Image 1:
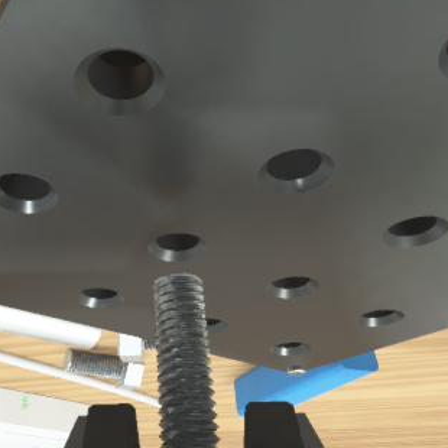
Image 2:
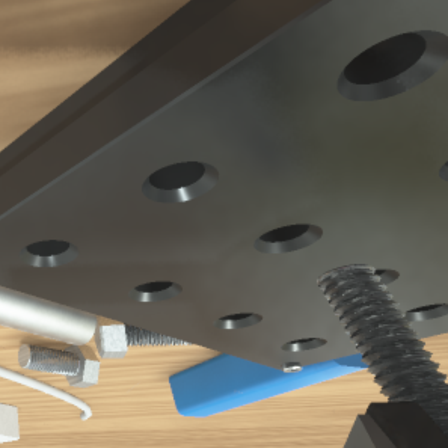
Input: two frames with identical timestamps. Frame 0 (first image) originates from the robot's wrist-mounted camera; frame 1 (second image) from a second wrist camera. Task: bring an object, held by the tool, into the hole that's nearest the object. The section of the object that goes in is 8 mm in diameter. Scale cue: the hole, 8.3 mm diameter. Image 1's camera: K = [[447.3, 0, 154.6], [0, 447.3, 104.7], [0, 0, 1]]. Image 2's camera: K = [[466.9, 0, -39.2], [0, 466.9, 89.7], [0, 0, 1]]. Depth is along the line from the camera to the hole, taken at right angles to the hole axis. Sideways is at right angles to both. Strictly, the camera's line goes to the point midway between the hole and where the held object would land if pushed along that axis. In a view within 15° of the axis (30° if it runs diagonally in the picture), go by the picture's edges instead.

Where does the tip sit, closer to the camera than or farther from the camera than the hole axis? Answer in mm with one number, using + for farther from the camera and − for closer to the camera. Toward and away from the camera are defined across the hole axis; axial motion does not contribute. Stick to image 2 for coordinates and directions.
-7.3
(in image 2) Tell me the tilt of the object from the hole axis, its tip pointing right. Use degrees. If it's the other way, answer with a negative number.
-2
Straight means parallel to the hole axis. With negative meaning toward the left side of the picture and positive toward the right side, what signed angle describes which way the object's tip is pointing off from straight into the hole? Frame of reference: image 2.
-2°
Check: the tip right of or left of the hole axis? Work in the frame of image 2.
Right
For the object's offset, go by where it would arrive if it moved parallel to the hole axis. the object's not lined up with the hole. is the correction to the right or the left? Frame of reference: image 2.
to the left
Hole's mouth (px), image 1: (177, 248)
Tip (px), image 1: (177, 281)
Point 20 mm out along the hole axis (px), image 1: (182, 365)
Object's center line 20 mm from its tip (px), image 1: (189, 434)
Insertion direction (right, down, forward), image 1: [0.00, -0.71, 0.70]
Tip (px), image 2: (344, 274)
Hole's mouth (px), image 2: (287, 239)
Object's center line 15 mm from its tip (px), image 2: (414, 387)
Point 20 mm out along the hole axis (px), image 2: (352, 362)
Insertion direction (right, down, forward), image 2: [0.00, -0.71, 0.70]
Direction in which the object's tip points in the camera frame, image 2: [-0.04, -0.71, 0.71]
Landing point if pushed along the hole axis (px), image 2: (309, 214)
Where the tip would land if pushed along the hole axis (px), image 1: (175, 224)
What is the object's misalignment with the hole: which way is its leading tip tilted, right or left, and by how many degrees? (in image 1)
Left, 2 degrees
